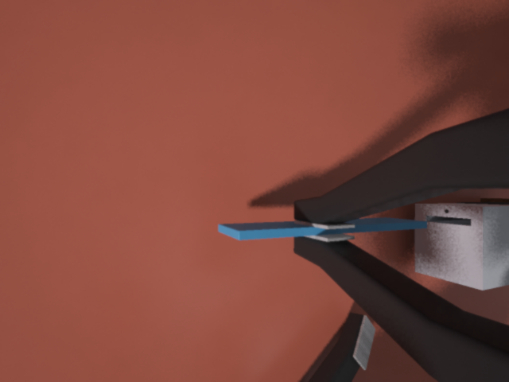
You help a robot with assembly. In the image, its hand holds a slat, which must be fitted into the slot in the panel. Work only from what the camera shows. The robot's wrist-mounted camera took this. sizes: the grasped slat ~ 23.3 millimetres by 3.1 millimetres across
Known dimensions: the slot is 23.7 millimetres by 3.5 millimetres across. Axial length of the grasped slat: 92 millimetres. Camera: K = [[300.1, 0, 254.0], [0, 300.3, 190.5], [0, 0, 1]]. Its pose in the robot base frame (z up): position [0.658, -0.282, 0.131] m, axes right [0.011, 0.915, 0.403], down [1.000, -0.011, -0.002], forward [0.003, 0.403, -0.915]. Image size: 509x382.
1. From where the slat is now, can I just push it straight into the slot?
Yes. It's lined up and straight, so guide it straight in.

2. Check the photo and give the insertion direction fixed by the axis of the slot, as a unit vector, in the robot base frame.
[0.02, 1.00, 0.00]

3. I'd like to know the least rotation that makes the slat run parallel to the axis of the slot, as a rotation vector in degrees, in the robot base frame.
[0, 0, 0]

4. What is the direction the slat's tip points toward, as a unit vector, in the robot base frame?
[0.02, 1.00, 0.00]
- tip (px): [405, 222]
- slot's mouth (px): [446, 220]
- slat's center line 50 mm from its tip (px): [321, 226]
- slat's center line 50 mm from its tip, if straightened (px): [321, 226]
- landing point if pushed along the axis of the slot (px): [446, 220]
